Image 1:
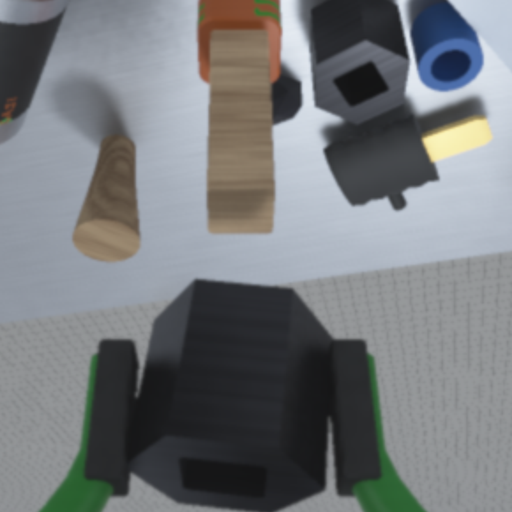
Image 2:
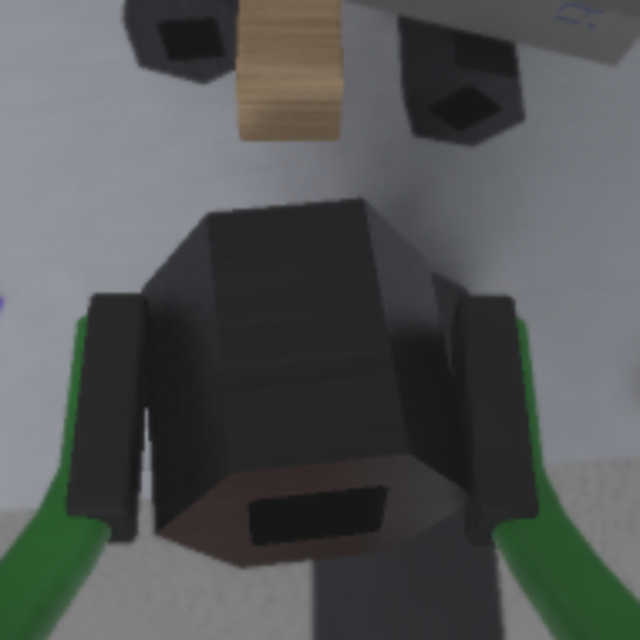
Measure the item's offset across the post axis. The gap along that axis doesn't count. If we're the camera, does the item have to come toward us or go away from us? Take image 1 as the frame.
toward us
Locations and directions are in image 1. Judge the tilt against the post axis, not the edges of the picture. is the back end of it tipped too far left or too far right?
left
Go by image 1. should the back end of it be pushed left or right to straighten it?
right
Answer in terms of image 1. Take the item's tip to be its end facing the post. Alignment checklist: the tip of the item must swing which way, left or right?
left
